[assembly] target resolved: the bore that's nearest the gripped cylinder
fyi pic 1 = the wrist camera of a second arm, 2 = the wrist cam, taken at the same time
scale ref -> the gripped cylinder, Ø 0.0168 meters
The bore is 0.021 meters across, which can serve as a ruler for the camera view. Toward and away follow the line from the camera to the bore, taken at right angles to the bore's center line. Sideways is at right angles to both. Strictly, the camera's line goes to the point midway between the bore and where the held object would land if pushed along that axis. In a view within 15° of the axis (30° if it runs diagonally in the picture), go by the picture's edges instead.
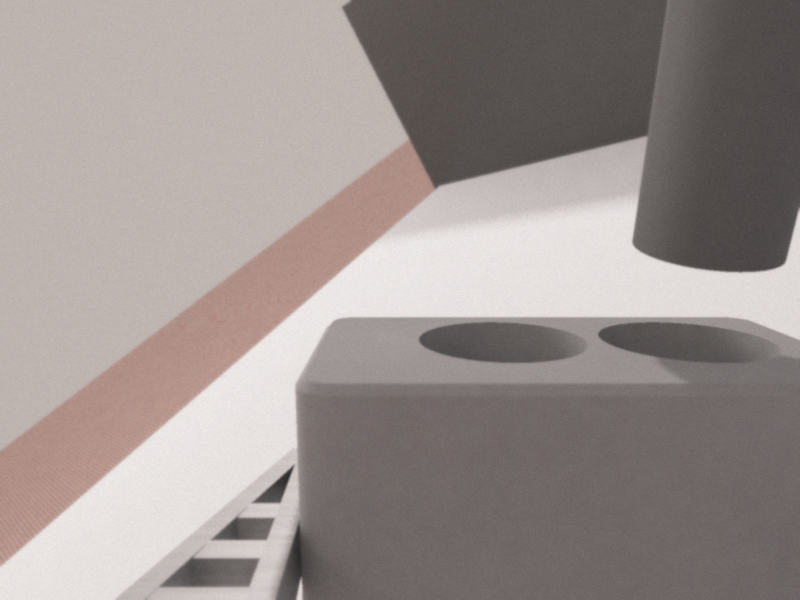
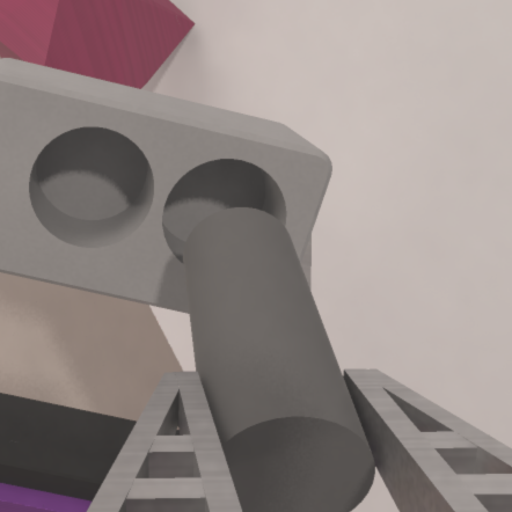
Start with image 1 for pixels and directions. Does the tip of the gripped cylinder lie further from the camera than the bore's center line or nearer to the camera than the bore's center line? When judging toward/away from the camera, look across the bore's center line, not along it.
Nearer

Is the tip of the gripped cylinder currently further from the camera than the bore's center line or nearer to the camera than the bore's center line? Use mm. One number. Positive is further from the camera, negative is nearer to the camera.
-1.6

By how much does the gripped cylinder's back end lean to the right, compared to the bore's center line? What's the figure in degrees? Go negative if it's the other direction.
5

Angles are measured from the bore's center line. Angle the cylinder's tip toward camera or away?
toward

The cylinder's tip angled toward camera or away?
away

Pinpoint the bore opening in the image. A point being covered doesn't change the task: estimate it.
(684, 339)

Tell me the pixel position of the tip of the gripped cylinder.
(705, 248)

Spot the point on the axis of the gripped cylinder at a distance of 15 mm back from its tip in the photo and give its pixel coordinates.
(731, 118)

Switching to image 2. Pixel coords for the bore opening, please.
(224, 219)

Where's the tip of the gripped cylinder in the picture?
(237, 255)

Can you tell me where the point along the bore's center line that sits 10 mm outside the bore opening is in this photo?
(235, 238)

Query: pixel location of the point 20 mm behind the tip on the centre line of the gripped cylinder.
(257, 335)

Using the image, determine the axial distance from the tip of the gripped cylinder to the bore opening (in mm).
11.7 mm

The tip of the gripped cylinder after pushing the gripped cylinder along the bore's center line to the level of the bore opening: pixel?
(224, 231)

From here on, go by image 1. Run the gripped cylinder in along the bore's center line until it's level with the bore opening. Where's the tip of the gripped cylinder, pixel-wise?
(697, 343)
